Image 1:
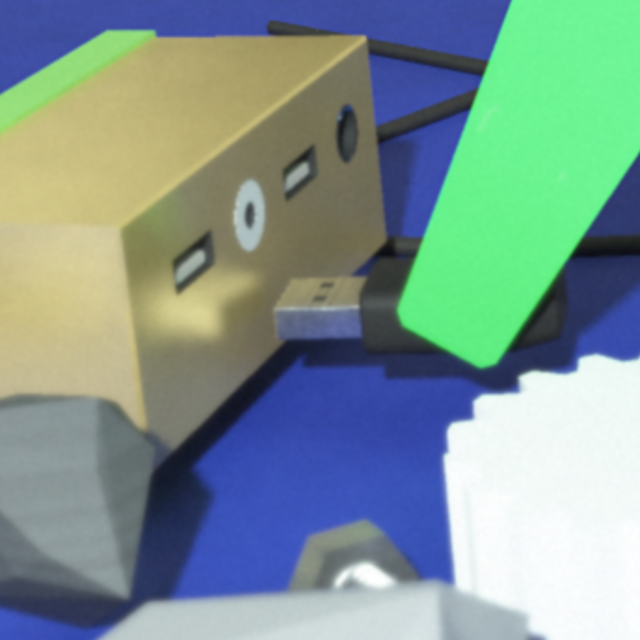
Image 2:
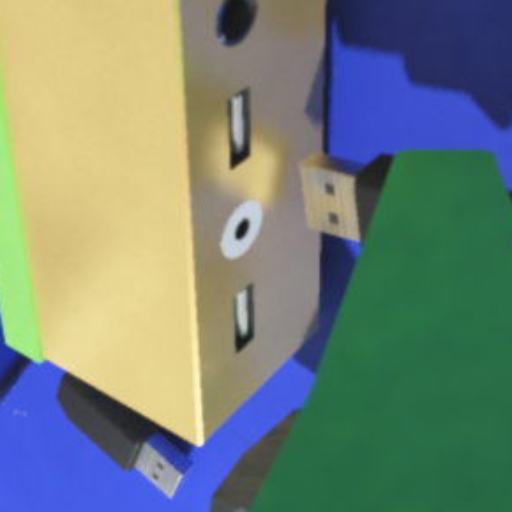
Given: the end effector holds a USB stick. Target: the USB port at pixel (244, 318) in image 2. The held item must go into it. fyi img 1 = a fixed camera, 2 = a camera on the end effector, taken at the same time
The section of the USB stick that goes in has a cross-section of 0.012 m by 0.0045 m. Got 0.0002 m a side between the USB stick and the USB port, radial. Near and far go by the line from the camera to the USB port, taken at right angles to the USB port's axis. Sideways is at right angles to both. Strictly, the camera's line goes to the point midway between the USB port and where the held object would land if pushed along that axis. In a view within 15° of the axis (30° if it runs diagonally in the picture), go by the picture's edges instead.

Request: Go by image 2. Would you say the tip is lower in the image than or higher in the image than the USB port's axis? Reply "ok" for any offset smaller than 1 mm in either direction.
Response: Higher

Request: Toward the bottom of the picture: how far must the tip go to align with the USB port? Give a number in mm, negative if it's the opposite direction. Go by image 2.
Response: 23

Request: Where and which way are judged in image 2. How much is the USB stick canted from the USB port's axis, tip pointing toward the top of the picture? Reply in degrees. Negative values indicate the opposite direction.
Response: -7

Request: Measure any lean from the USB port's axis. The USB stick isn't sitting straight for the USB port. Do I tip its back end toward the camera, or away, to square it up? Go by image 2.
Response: Away

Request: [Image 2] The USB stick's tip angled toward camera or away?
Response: away
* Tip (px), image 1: (283, 308)
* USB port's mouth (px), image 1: (194, 262)
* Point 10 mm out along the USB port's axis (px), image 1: (265, 265)
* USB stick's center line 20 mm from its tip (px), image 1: (429, 304)
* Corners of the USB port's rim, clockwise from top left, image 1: (171, 260), (211, 228), (215, 263), (176, 297)
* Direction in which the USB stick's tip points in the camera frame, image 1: [-0.95, 0.04, 0.30]
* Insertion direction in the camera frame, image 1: [-0.89, -0.02, 0.45]
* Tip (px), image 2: (311, 189)
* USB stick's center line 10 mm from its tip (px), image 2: (362, 202)
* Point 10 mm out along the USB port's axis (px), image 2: (294, 343)
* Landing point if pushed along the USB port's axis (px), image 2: (295, 182)
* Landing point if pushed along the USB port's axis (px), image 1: (262, 307)
